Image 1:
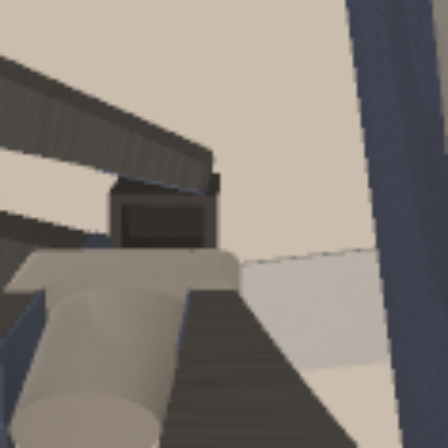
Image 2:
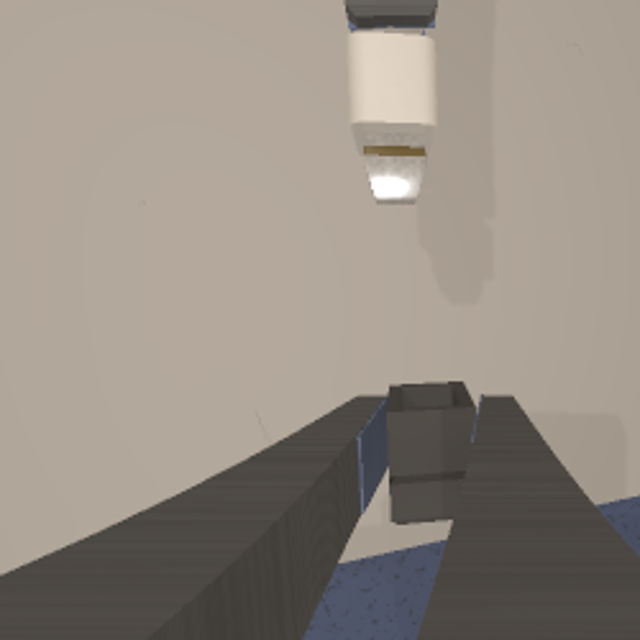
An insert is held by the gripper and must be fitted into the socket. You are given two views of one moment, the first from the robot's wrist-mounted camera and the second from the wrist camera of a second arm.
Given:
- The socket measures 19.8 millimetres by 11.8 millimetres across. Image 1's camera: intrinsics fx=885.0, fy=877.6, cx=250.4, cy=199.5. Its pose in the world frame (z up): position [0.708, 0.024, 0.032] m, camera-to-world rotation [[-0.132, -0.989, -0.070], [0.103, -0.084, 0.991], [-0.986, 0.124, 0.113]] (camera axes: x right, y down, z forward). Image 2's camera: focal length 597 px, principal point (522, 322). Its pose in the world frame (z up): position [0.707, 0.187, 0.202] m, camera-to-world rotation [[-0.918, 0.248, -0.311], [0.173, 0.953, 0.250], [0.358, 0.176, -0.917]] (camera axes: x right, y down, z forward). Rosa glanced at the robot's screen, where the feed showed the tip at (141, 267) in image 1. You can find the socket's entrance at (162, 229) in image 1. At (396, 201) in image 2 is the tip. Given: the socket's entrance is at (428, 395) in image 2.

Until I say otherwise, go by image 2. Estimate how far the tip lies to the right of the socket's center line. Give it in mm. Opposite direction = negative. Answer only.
-5.5

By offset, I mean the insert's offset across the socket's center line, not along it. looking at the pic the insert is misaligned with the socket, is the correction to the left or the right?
to the right
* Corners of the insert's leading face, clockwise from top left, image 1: (105, 247), (176, 247), (177, 287), (107, 287)
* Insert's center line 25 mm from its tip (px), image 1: (123, 319)
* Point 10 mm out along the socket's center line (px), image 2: (427, 350)
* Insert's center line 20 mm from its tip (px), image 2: (392, 103)
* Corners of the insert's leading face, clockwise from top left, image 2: (375, 198), (417, 198), (414, 204), (377, 204)
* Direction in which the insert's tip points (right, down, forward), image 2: [0.01, 0.99, 0.11]
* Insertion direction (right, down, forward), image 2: [0.01, 0.99, 0.11]
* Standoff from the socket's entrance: 41.8 mm
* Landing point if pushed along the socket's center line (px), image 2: (403, 396)
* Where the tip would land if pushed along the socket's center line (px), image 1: (162, 207)
